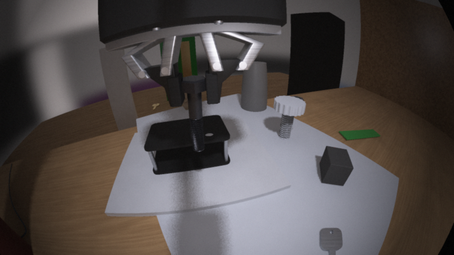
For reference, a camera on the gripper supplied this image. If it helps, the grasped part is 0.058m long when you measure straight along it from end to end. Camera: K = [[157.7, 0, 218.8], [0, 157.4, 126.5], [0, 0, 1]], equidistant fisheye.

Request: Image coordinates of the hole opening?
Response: (209,133)
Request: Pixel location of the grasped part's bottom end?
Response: (198,148)
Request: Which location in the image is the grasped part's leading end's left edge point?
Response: (192,148)
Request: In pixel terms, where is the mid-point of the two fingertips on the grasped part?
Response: (195,101)
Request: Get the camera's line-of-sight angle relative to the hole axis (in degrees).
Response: 59°
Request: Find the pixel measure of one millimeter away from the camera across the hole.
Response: 0.5
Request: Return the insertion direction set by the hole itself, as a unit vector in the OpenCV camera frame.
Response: [0.04, 0.87, 0.49]
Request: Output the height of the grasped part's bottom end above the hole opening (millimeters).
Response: 15.2 mm
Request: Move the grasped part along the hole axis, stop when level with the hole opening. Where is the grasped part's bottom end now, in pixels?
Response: (200,161)
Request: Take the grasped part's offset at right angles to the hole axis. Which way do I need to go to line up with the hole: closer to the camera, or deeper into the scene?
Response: Deeper into the scene.
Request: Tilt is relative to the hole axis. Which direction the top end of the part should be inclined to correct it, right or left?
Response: It should be inclined to the left.
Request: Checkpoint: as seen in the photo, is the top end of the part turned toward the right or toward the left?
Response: right
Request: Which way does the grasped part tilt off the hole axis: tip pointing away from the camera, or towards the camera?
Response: away
